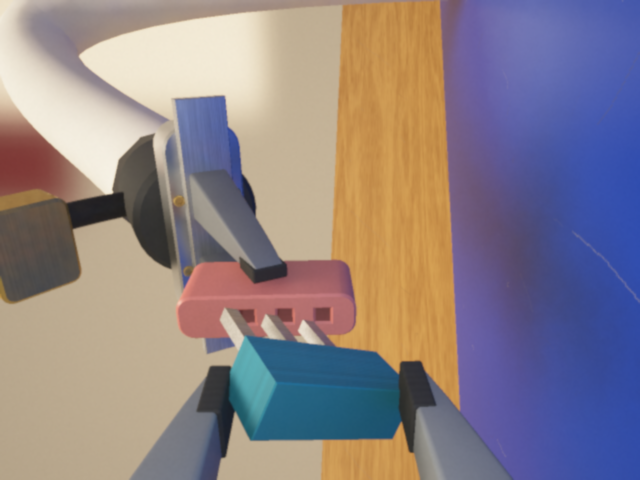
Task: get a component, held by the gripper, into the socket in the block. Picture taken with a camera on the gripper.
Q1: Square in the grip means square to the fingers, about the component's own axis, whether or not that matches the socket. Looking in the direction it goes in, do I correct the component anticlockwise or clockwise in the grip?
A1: anticlockwise
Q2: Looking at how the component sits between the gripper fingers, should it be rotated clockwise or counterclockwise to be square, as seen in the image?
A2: Counterclockwise
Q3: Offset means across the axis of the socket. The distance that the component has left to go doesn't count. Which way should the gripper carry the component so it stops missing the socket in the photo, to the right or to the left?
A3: It should carry it to the right.
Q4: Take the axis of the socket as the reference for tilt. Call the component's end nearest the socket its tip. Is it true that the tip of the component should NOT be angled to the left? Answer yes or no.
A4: yes
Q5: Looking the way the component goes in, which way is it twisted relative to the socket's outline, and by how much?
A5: Clockwise, 26°
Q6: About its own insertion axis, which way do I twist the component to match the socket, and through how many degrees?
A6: Counterclockwise, through 26 degrees.
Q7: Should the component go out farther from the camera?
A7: Yes
